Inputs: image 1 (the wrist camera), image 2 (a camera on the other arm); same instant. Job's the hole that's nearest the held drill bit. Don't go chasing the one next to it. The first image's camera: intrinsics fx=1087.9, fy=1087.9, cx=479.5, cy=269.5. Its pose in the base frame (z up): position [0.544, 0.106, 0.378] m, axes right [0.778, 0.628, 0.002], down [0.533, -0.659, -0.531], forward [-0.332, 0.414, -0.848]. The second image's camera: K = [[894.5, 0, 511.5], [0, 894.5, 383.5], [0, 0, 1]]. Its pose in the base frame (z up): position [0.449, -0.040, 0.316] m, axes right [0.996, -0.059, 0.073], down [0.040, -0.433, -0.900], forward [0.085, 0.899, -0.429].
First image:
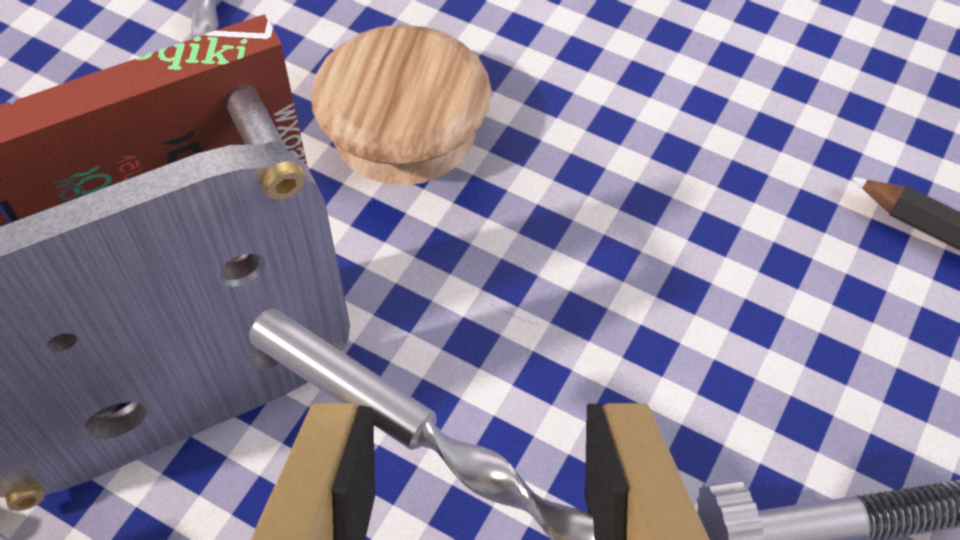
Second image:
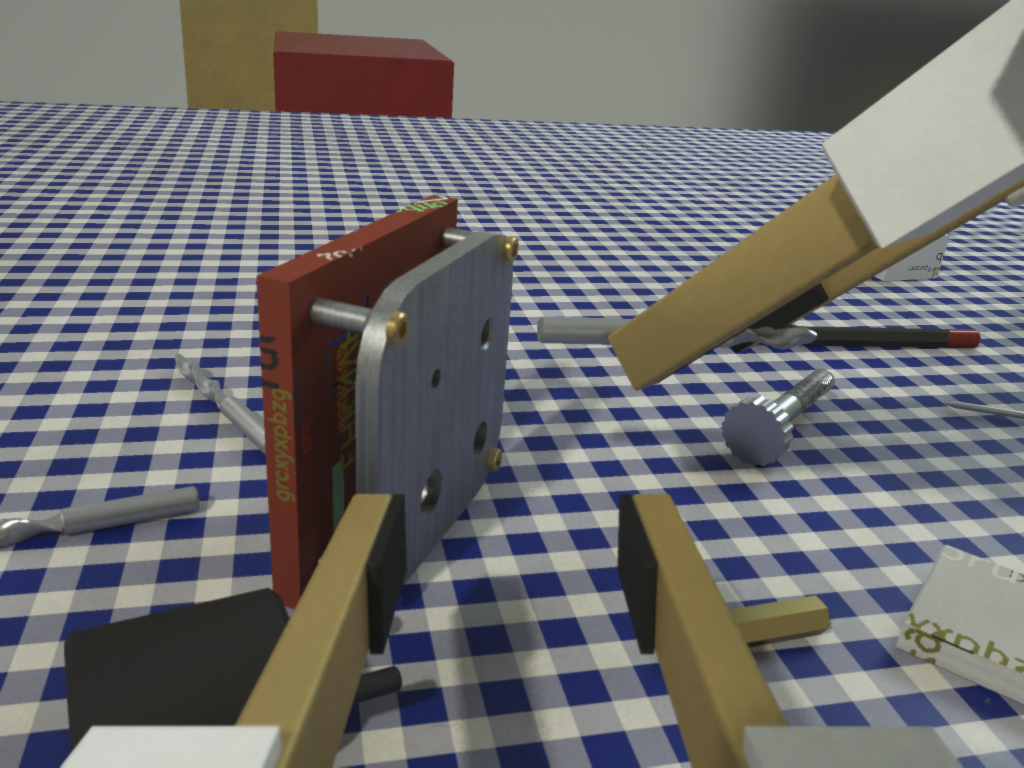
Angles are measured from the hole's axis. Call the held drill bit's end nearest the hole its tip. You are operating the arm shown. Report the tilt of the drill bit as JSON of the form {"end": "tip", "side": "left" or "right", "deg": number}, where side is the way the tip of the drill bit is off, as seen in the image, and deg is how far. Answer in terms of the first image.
{"end": "tip", "side": "left", "deg": 28.4}
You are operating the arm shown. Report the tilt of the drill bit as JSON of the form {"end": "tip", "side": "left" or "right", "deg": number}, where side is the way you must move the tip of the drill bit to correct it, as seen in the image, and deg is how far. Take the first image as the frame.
{"end": "tip", "side": "right", "deg": 28.4}
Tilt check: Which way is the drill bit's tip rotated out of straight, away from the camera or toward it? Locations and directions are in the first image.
The tip is rotated 2.3° toward the camera.
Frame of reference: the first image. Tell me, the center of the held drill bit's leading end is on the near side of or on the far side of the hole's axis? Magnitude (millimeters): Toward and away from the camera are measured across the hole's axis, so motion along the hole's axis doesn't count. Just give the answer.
4.1 mm to the near side
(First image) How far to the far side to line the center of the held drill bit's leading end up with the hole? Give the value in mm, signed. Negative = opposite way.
4.1
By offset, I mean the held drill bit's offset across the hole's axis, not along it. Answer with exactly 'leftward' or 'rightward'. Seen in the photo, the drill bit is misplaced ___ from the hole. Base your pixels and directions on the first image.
leftward
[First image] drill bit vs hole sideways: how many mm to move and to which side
0.7 mm, right
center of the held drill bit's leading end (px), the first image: (260, 324)
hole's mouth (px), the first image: (241, 270)
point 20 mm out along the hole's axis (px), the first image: (289, 375)
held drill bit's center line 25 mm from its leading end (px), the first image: (400, 416)
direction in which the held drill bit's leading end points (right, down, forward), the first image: [-0.82, -0.49, 0.29]
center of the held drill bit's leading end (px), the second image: (538, 329)
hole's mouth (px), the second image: (487, 334)
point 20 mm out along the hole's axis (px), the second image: (569, 351)
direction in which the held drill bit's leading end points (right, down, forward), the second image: [-0.99, -0.02, -0.16]
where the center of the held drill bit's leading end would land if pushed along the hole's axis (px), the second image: (486, 318)
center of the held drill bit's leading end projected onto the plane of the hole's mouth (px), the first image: (230, 258)
